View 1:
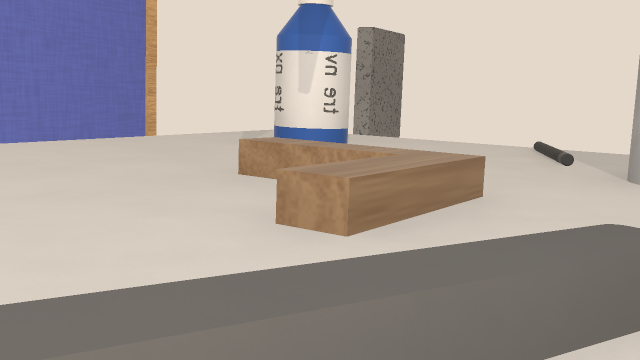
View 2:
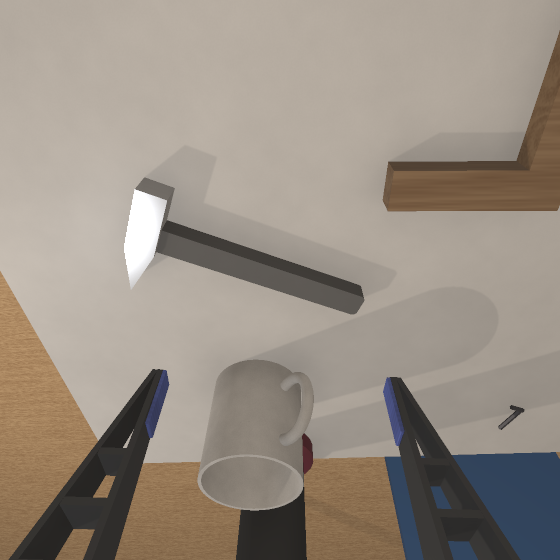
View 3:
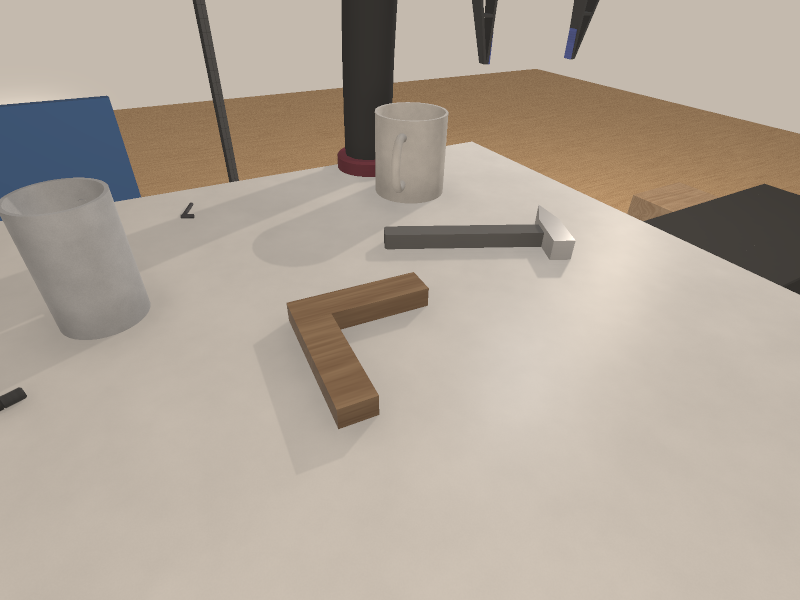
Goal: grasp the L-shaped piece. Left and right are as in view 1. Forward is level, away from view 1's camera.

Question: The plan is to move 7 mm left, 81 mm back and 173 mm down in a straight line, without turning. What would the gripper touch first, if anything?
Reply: The hammer
